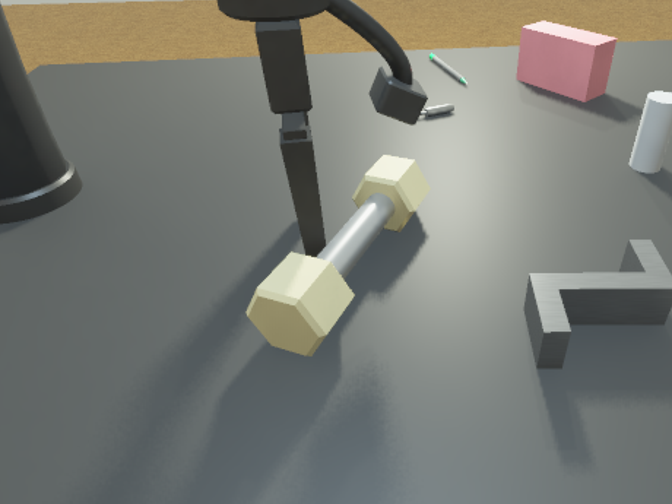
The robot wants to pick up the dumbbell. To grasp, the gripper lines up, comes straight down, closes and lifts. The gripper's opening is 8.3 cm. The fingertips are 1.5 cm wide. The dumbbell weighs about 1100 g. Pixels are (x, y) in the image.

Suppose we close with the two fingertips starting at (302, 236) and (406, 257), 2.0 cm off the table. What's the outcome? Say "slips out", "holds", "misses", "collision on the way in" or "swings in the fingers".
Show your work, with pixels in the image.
Way in: clear.
The fingers overlap it by 1.6 cm from their tips.
Width at the pads: 2.4 cm
Once gripped, the pads press on it head-on.
Weight: about 1100 g
Center of mass: (352, 240), 0.2 cm horizontally from the middle of where it's gripped
The pads can hold that.
Answer: holds
